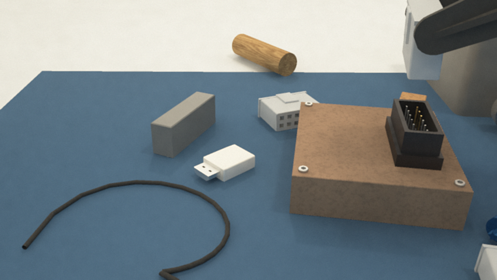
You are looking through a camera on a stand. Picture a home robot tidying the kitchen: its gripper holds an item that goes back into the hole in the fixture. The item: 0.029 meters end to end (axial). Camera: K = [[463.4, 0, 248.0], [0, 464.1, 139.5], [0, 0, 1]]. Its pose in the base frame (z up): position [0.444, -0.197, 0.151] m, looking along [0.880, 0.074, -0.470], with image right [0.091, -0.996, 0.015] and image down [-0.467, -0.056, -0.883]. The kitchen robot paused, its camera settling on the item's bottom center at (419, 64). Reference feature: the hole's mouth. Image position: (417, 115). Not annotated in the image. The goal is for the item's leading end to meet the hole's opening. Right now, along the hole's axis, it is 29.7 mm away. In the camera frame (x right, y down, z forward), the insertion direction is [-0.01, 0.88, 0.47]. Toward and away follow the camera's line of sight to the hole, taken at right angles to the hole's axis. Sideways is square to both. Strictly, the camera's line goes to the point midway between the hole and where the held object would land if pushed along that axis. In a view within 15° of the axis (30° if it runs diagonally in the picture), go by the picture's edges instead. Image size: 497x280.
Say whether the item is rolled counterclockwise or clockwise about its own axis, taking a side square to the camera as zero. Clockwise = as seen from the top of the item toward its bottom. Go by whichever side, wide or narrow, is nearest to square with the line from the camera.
Counterclockwise
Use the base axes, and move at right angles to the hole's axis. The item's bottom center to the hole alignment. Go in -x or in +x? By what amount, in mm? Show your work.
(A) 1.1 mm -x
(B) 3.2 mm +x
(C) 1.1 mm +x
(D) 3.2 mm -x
Move right ≈ 3.8 mm, along [-0.28, -0.96, 0.00]
Move away from the camera ≈ 4.4 mm, along [0.96, -0.28, 0.00]
x: 3.8 × -0.28 + 4.4 × 0.96 = 3.2 mm
So: B
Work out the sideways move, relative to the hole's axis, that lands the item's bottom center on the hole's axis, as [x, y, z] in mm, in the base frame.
[3.2, -4.9, 0.0]
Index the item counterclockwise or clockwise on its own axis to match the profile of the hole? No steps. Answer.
Counterclockwise
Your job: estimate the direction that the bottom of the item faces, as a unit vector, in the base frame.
[0.06, -0.07, -1.00]
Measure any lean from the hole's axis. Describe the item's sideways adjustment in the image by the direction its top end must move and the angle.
Right, 3°
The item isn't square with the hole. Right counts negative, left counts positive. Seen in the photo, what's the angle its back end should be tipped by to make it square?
-3°
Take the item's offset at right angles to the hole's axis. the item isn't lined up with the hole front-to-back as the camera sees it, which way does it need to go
back, away from the camera
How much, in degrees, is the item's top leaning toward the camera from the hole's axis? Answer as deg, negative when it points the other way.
4
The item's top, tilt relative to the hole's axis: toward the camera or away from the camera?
Toward
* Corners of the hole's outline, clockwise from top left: (398, 100), (424, 102), (438, 132), (408, 129)
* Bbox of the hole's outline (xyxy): [398, 100, 438, 132]
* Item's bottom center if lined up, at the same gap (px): (427, 63)
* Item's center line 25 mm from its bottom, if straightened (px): (429, 16)
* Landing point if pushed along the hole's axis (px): (409, 117)
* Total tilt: 5 degrees
